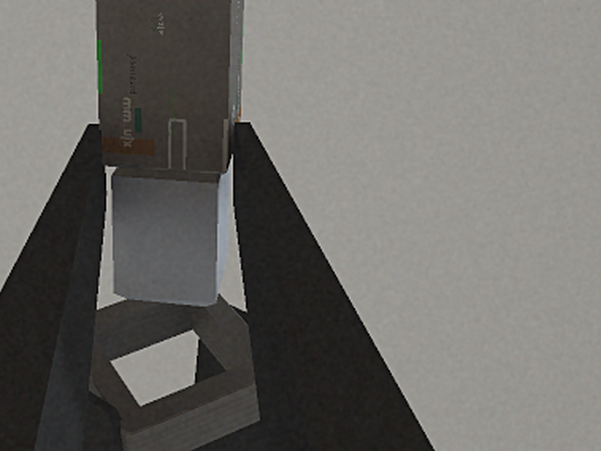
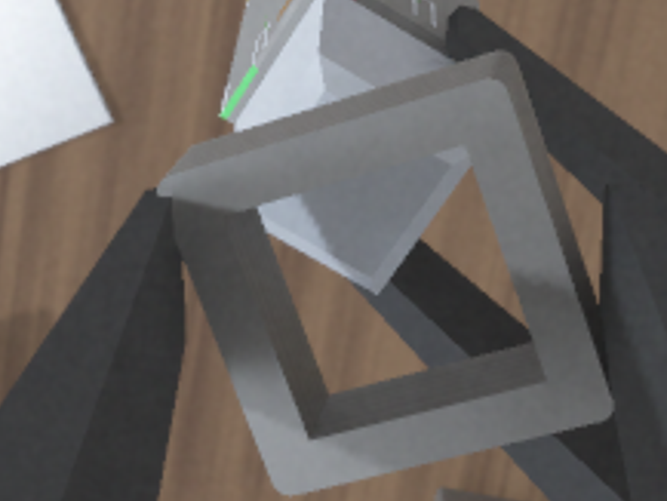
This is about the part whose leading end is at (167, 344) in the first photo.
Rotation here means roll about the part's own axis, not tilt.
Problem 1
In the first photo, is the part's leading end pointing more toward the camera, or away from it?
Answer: toward
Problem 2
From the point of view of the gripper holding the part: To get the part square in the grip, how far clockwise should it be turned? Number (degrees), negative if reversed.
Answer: 19
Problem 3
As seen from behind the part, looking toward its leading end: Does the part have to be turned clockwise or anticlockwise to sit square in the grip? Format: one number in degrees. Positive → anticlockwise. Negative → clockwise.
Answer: -19
